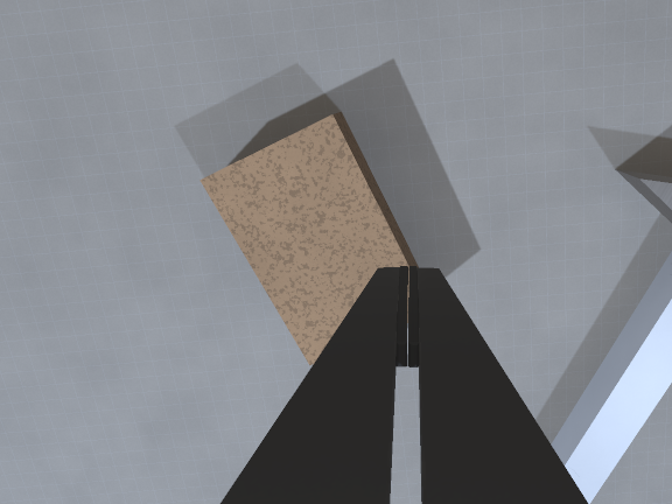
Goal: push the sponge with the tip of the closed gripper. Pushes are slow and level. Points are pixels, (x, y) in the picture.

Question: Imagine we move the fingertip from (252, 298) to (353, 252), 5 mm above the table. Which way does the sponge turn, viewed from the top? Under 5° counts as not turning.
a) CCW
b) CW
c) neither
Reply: a
